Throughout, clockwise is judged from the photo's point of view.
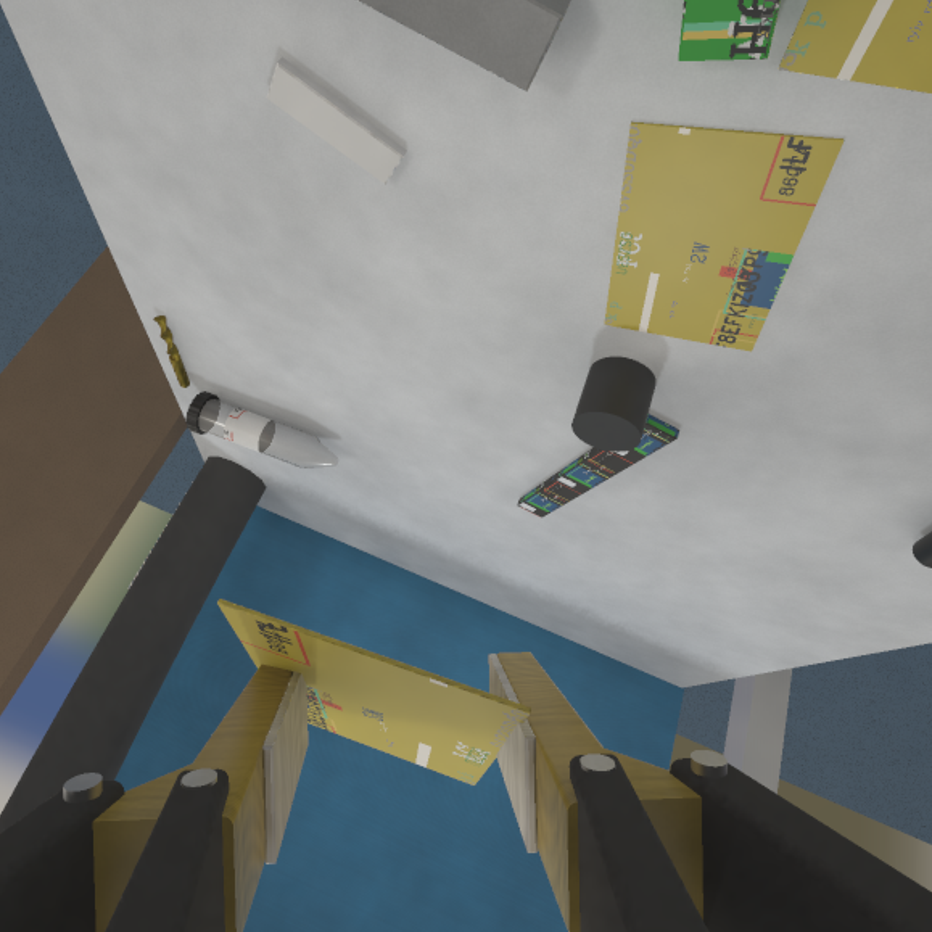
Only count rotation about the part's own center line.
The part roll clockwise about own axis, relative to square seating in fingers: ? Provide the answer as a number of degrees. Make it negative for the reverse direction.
21
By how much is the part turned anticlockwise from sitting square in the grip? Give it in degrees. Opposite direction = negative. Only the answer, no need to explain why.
-21
